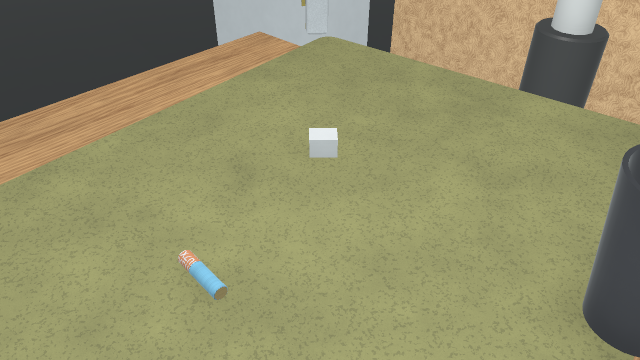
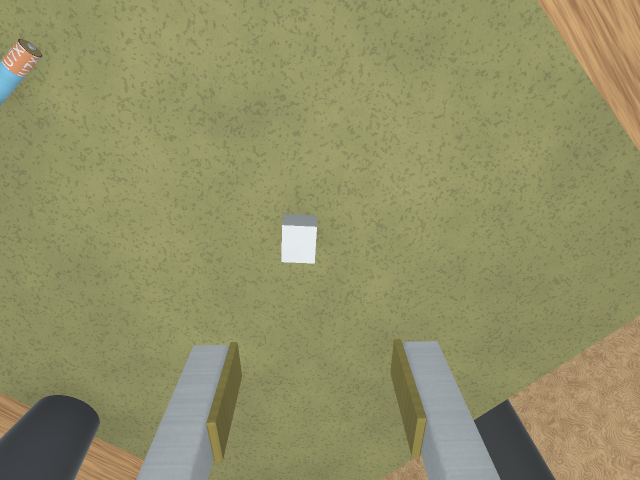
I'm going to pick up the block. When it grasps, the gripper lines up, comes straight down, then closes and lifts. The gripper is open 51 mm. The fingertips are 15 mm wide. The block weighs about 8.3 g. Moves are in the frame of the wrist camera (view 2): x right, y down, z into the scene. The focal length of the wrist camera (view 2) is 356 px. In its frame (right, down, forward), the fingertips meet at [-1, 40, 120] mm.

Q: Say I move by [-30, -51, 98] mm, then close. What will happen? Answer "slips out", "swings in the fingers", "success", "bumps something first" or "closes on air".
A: bumps something first

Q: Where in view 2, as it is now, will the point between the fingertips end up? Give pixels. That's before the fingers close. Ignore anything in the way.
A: [269, 221]

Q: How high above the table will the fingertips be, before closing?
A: 8 mm
